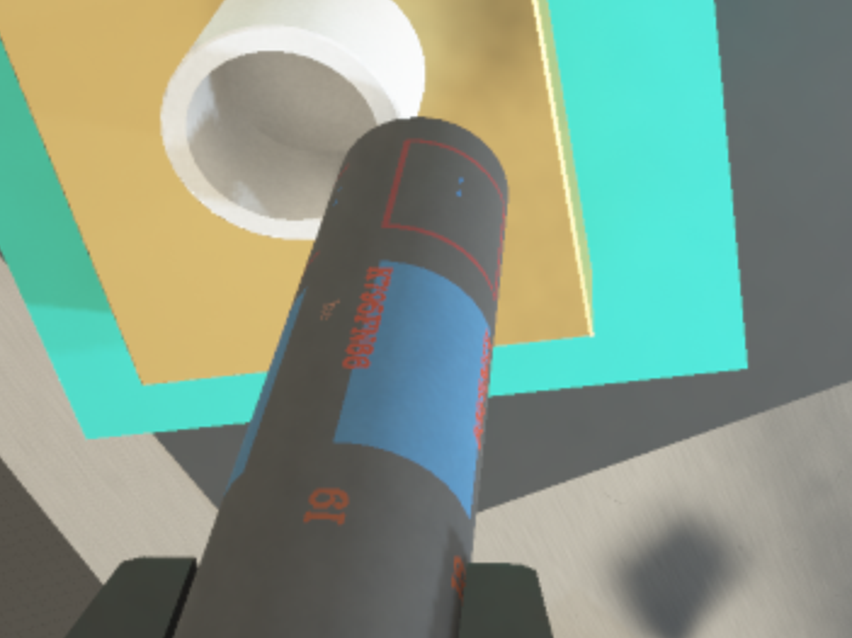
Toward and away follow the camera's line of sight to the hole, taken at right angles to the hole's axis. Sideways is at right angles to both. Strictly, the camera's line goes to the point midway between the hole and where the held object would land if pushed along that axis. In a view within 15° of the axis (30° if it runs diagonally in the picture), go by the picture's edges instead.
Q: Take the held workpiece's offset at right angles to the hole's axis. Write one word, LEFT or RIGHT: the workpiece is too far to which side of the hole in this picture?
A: RIGHT

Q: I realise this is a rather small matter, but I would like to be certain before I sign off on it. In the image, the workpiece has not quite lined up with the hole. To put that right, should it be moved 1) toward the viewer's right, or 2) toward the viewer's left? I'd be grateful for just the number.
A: 2
